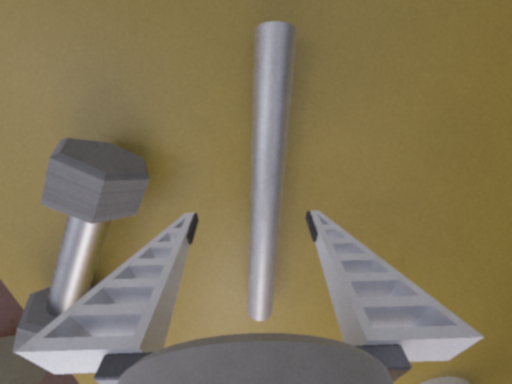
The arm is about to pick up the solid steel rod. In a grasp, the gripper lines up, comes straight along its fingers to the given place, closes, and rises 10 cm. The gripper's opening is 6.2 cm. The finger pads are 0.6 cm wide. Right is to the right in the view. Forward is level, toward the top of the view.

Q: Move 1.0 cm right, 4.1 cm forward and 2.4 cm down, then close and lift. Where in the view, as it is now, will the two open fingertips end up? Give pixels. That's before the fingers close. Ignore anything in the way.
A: (217, 139) and (318, 137)

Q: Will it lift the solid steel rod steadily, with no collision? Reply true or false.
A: false
